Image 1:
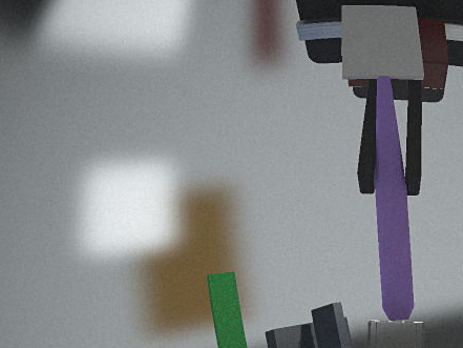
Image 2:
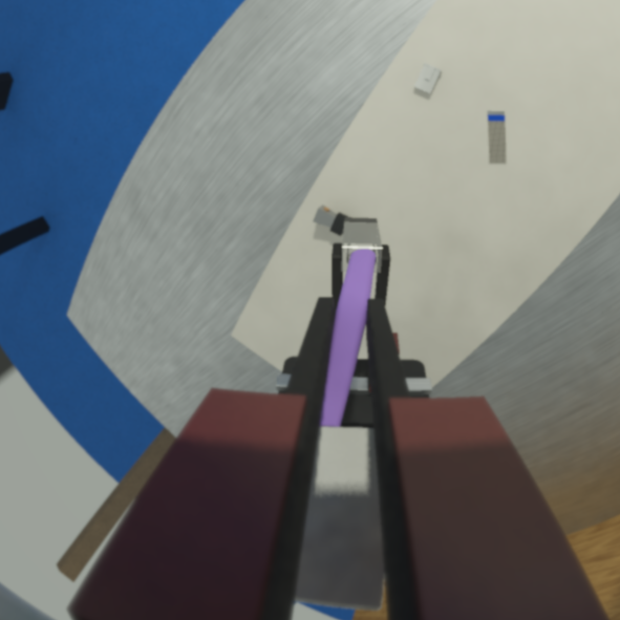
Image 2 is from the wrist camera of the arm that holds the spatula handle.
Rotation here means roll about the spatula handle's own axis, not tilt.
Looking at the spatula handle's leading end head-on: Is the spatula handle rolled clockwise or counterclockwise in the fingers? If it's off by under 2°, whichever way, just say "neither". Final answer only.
Clockwise
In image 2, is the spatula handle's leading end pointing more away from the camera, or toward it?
Away
